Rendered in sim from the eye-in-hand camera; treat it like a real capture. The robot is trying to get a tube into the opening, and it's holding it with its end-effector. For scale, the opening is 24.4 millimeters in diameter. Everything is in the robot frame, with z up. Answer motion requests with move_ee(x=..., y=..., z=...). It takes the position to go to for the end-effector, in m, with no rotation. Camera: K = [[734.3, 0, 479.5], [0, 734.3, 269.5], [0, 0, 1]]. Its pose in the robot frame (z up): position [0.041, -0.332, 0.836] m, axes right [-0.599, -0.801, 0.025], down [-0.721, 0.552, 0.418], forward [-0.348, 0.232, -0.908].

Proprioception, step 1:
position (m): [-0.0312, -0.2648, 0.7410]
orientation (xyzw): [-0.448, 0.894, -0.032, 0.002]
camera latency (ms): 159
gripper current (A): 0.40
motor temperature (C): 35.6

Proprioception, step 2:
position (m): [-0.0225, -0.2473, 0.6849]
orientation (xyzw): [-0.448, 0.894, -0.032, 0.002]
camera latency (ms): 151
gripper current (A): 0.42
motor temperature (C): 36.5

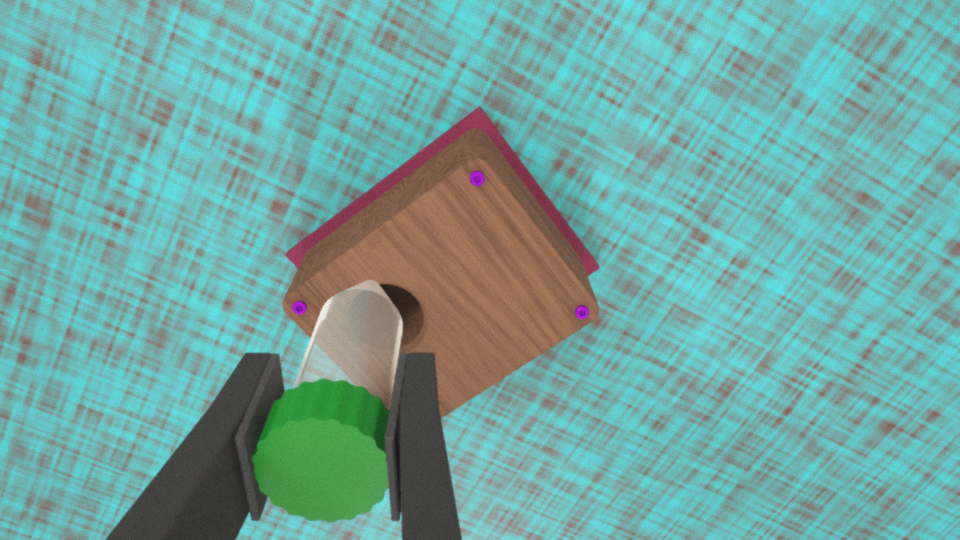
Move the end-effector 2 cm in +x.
move_ee(x=-0.0025, y=-0.2473, z=0.6849)
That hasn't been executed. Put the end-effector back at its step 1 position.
move_ee(x=-0.0312, y=-0.2648, z=0.7410)
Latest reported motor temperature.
36.5 C
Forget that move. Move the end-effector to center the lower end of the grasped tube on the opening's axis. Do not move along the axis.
move_ee(x=-0.0366, y=-0.2405, z=0.6849)
